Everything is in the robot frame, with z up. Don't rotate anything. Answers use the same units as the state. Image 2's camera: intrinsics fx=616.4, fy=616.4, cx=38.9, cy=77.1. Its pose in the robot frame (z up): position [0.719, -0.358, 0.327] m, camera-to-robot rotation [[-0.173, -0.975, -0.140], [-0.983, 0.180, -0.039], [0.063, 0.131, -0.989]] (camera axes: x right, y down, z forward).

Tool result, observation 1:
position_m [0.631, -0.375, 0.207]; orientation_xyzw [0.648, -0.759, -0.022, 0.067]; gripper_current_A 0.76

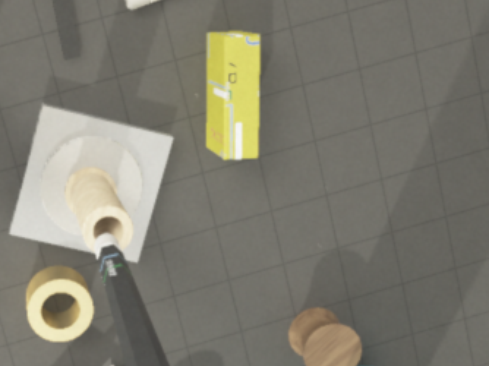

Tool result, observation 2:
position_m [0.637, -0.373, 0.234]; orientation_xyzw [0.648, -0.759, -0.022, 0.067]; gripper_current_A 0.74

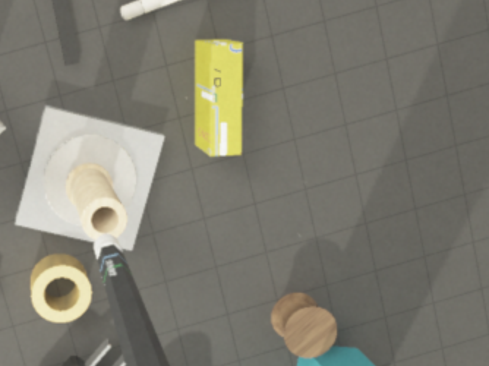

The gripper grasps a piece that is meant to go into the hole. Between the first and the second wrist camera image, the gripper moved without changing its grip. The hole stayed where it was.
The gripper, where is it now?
[0.637, -0.373, 0.234]

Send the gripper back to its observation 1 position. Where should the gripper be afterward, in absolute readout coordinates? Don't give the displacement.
[0.631, -0.375, 0.207]
